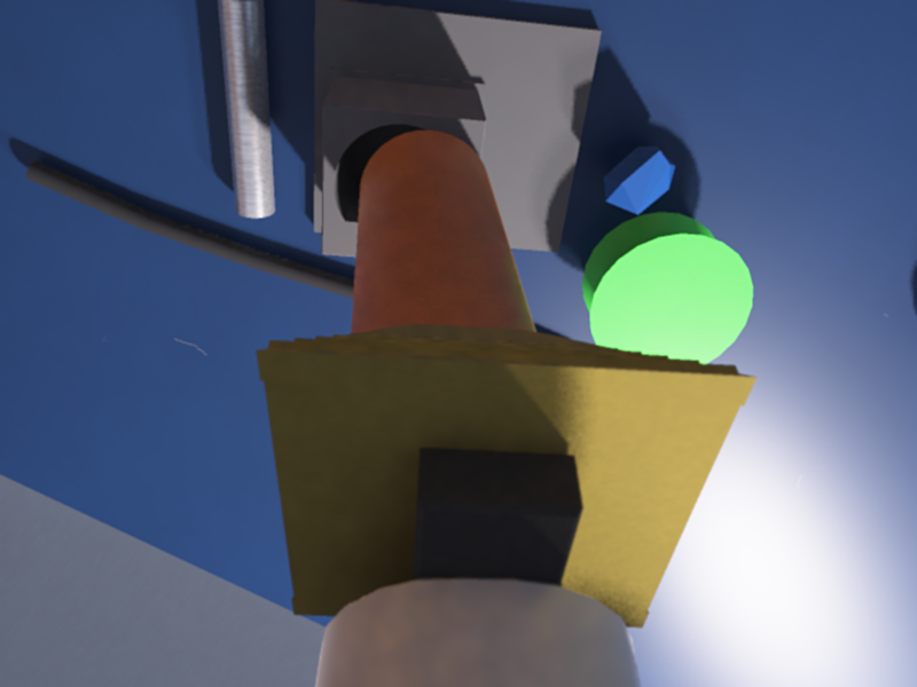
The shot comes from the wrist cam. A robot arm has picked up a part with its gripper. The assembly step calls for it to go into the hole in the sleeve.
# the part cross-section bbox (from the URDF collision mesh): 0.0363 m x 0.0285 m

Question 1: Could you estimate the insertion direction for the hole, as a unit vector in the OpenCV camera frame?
[-0.04, -0.52, 0.85]

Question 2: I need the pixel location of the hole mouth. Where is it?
x=400, y=190

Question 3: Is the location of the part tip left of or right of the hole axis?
right

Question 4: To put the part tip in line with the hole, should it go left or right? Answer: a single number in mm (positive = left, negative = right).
7

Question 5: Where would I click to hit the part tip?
x=425, y=194

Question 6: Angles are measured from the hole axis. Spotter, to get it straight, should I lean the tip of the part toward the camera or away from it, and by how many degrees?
Away from the camera, 4°

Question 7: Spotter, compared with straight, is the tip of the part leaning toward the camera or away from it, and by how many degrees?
Toward the camera, 4°

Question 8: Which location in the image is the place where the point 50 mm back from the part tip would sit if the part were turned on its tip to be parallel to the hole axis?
x=426, y=272

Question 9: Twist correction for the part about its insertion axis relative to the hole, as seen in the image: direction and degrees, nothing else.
clockwise 2°

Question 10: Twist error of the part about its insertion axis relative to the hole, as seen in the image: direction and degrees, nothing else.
counterclockwise 2°

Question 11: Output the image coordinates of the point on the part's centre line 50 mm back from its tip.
x=436, y=285

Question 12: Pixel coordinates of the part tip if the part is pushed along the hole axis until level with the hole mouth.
x=425, y=191

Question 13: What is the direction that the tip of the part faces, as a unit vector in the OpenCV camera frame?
[-0.08, -0.58, 0.81]

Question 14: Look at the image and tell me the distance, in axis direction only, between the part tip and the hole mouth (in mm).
2 mm

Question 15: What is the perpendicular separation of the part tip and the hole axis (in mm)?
7 mm
